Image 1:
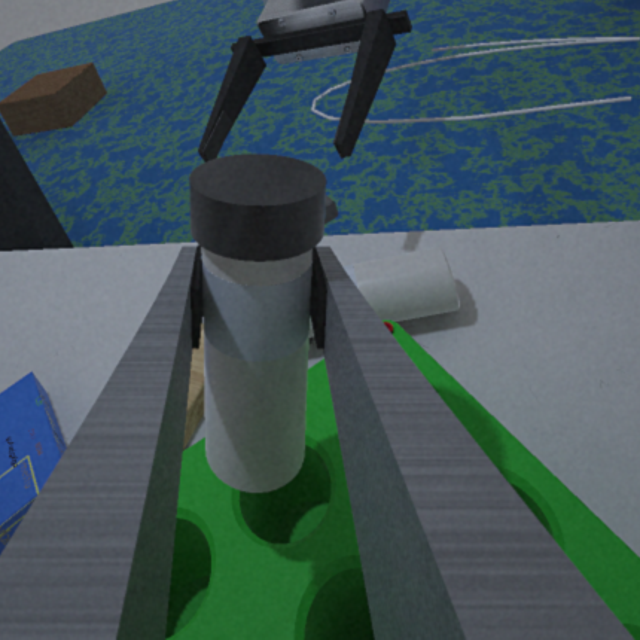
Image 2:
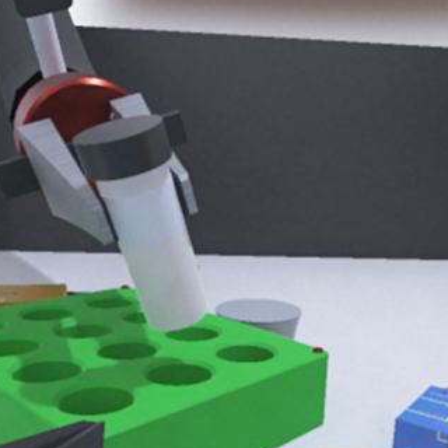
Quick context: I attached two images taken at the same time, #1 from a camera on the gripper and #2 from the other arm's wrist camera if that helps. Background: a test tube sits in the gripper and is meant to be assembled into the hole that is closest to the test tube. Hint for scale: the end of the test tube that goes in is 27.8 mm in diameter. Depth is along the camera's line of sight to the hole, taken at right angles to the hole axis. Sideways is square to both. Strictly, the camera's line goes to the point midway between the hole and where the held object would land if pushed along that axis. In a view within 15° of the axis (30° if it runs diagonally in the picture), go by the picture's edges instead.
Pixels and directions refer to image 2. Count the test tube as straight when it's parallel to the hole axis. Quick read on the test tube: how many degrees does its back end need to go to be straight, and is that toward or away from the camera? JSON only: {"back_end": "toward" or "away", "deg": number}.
{"back_end": "away", "deg": 15}
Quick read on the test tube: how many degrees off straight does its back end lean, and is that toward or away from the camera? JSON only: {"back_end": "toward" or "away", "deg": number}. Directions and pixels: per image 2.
{"back_end": "toward", "deg": 15}
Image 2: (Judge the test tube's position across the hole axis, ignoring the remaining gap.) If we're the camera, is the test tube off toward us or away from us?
away from us
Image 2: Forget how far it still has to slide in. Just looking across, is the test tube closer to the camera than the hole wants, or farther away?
farther away
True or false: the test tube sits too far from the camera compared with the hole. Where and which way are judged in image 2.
True
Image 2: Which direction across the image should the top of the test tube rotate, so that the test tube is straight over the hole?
Right
